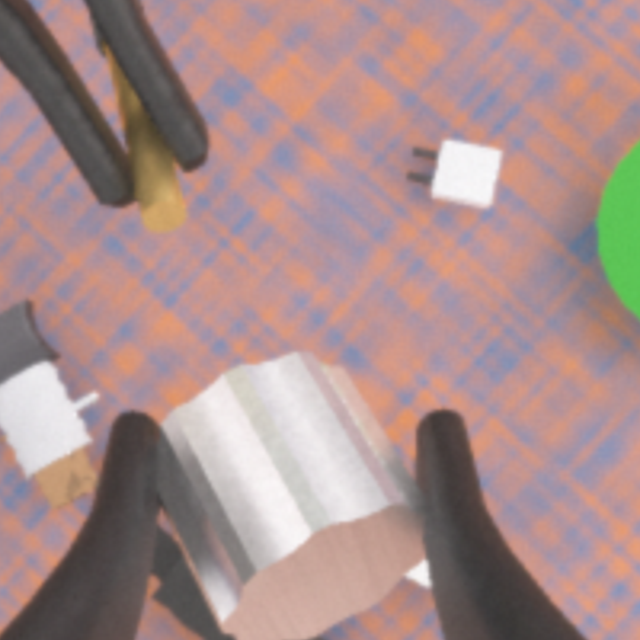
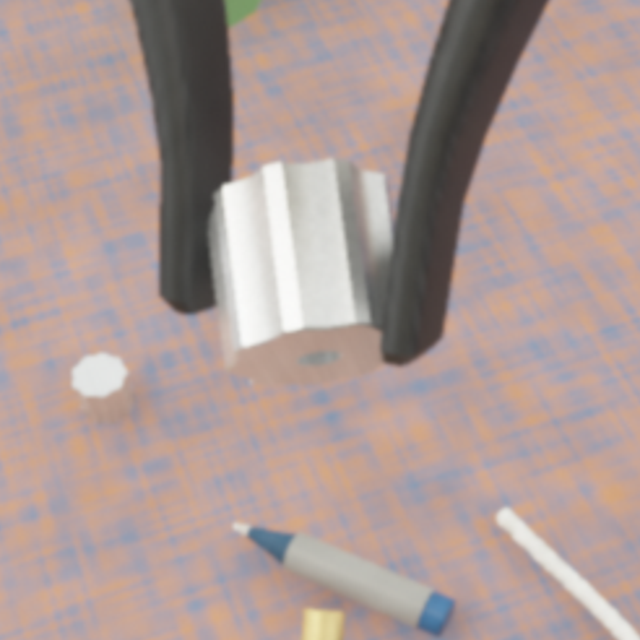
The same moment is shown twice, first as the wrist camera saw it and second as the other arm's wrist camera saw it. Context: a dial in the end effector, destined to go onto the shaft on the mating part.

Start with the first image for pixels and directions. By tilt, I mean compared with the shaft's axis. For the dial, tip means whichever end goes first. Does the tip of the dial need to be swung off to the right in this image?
Yes.
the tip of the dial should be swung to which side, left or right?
right
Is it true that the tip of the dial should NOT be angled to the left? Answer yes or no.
yes
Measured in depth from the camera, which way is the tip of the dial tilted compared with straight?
Toward the camera
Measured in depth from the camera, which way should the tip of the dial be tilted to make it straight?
Away from the camera
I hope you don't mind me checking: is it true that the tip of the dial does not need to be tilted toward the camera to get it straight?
Yes
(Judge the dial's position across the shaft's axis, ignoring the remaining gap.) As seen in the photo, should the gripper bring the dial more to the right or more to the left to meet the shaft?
It should bring it more to the left.
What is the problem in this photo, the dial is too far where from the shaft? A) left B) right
B
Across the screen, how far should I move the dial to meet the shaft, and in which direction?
4 mm to the left
